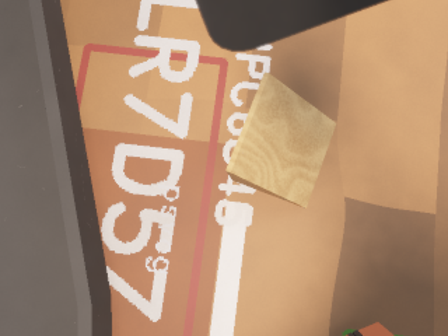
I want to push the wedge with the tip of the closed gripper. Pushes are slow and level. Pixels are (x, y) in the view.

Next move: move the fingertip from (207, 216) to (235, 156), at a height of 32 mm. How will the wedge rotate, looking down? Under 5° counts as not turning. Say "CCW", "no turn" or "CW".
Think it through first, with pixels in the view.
In the view, it goes mostly up.
The center of mass is at (274, 143). Projected to the push's height, it's at (276, 135).
The push's line passes left of the center of mass.
Pushing up, left of the center of mass, turns it clockwise.
Answer: CW
